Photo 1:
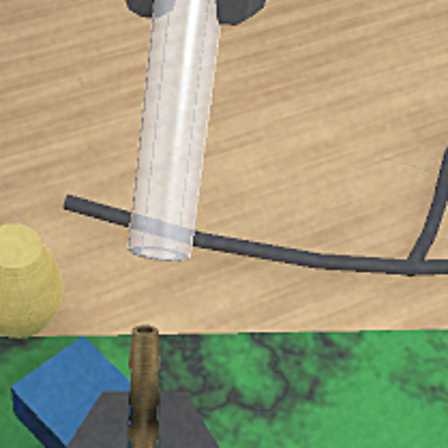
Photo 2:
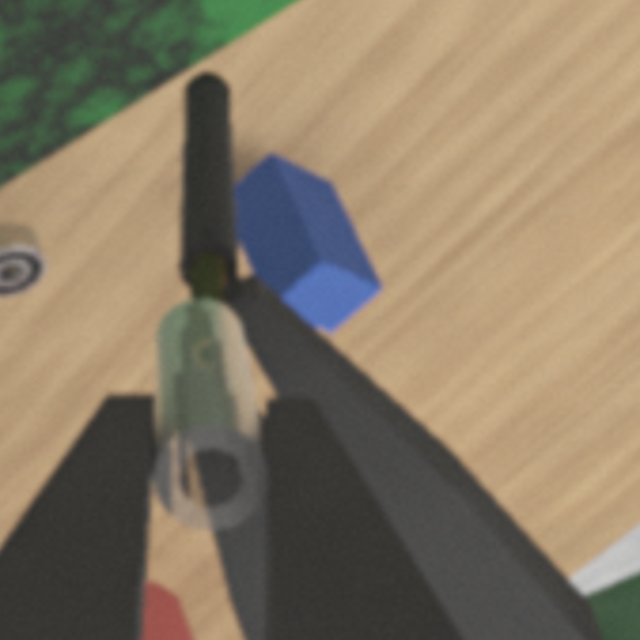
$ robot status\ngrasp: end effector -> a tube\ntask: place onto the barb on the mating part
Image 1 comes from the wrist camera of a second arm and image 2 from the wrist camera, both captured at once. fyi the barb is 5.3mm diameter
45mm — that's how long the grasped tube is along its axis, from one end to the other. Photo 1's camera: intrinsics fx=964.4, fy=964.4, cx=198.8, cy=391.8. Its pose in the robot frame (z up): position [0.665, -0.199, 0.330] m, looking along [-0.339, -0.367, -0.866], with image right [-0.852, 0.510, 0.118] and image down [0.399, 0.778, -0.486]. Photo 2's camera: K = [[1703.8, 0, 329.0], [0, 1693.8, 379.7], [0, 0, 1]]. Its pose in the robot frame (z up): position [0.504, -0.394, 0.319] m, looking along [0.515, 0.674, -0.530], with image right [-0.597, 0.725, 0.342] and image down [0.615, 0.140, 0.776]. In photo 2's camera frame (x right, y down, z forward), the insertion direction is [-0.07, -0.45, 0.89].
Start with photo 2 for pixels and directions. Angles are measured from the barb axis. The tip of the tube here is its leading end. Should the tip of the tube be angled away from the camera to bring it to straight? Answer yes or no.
no

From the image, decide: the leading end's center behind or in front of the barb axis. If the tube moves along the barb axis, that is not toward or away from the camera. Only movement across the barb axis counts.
In front

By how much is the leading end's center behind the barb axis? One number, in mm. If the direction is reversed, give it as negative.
-6.7

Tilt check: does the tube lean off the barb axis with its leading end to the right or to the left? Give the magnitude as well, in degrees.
Left, 1°

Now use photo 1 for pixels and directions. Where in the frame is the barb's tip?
(145, 330)

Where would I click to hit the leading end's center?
(159, 253)

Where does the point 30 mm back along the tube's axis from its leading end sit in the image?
(182, 54)

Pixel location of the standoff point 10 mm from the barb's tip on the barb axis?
(145, 270)

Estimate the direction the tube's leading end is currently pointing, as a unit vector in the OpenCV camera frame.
[-0.13, 0.93, 0.34]

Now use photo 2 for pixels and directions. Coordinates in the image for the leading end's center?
(199, 340)

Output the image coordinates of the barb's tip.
(209, 354)

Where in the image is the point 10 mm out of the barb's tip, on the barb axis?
(210, 392)

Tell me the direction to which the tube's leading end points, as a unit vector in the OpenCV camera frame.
[-0.10, -0.29, 0.95]

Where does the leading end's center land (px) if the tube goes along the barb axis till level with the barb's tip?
(199, 303)

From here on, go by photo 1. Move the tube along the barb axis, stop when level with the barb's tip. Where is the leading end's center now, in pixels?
(157, 313)

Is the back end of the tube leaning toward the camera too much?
No

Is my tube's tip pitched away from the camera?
No.
